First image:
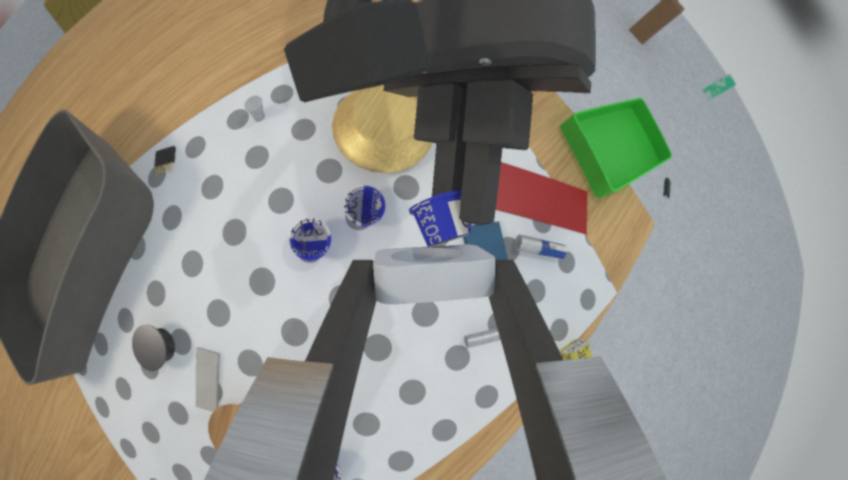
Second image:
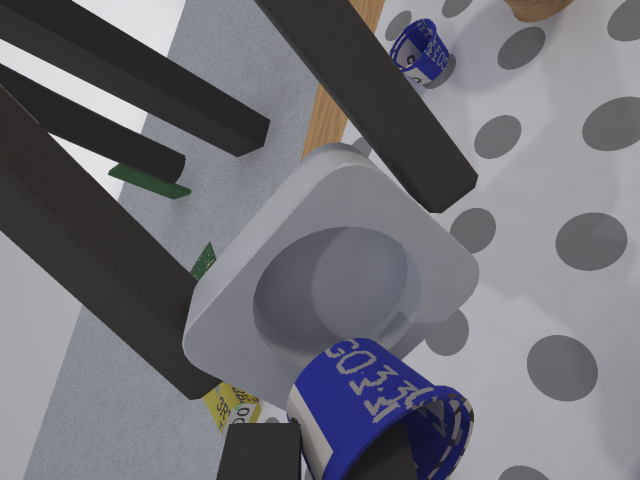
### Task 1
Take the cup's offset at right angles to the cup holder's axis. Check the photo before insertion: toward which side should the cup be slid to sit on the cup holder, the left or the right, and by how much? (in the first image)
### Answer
The left, 11.4 mm
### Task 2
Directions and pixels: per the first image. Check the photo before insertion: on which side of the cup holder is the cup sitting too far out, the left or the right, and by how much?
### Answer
The right, 11.4 mm
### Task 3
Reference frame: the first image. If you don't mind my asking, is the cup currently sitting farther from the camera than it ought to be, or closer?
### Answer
farther
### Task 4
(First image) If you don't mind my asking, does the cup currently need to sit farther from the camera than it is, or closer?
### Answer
closer
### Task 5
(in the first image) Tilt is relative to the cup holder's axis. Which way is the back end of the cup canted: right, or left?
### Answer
It's canted left.
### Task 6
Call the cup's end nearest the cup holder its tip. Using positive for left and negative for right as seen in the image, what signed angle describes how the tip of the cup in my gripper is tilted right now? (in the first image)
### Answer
-16.0°
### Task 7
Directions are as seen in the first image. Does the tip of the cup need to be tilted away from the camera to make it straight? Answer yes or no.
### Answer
yes
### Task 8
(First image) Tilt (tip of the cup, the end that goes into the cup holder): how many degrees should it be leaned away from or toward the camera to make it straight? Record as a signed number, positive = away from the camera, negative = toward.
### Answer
12.9°
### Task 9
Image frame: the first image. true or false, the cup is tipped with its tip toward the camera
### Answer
true
